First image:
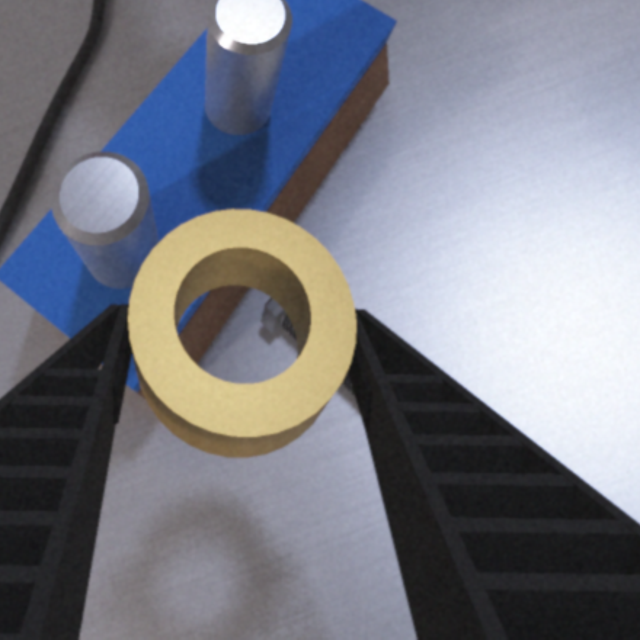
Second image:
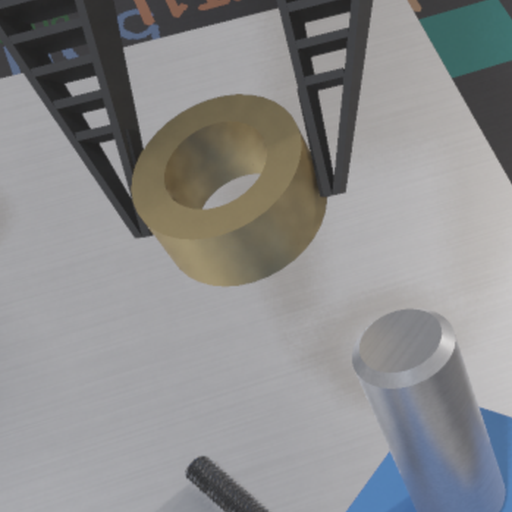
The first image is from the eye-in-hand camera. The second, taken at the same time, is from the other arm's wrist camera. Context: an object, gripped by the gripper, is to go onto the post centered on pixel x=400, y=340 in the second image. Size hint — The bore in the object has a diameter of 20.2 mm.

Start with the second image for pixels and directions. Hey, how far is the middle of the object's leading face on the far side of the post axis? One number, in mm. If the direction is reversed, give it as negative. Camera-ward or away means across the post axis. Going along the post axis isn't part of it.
35.4
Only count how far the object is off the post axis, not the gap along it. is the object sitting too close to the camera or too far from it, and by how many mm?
too far from the camera, 35.4 mm
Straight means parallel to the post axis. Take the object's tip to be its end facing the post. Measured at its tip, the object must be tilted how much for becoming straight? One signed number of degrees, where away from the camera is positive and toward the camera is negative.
-11°
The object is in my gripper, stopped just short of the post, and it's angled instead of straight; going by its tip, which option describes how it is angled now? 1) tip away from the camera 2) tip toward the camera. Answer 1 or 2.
1
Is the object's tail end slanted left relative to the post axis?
yes
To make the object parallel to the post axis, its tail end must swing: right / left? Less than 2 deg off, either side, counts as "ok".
right
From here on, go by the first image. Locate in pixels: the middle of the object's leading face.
(236, 344)
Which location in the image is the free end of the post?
(99, 194)
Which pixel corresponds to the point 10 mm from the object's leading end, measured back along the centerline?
(240, 323)
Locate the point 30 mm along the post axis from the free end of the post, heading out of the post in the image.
(75, 138)
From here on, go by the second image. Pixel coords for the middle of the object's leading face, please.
(246, 215)
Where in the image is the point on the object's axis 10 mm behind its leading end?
(226, 183)
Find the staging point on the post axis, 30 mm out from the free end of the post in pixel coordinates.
(352, 216)
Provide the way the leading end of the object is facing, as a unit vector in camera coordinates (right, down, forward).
[0.26, 0.45, 0.85]
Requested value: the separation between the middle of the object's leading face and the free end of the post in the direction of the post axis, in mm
13.1
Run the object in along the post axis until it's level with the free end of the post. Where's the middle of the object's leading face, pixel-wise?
(269, 264)
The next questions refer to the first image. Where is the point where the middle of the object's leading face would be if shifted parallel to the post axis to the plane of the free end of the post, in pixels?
(232, 351)
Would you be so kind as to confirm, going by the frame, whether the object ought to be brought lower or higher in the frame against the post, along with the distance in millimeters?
Higher, 29.3 mm
